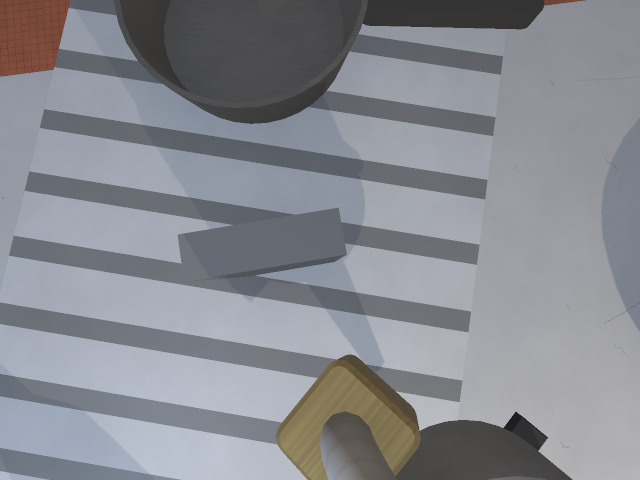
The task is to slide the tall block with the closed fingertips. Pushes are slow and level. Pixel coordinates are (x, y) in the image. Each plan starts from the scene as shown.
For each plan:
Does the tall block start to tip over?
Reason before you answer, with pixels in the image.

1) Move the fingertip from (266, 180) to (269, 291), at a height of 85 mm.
Center of mass: (279, 252)
The push is 85 mm up, and the edge of the base is 10 mm past the center of mass.
Tipping takes table friction over about 0.1, and most tables have more.
Answer: Yes.

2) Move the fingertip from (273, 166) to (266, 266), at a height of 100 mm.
Center of mass: (279, 252)
The push is 100 mm up, and the edge of the base is 9 mm past the center of mass.
Tipping takes table friction over about 0.1, and most tables have more.
Answer: Yes.
